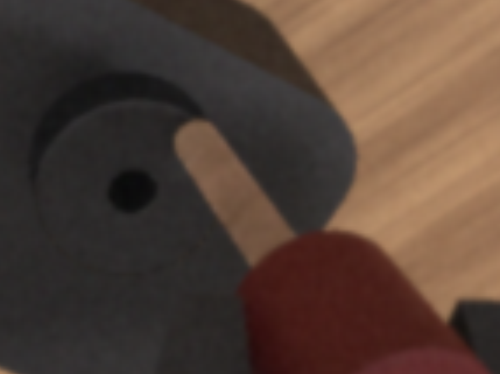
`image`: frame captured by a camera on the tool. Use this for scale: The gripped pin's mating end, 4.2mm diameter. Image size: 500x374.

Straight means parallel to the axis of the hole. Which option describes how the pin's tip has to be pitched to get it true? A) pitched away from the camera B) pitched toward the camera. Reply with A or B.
A
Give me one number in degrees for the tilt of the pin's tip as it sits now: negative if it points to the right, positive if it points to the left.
+6°
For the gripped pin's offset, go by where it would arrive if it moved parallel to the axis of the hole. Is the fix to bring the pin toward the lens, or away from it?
Away from the lens, 3 mm.
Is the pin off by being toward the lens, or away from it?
Toward the lens, 3 mm.
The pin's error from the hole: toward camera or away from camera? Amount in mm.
Toward camera, 3 mm.
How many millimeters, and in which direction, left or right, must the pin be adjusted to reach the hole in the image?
7 mm, left
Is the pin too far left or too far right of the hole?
right
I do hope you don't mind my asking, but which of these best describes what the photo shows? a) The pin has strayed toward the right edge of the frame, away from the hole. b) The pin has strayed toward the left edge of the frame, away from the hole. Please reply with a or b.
a
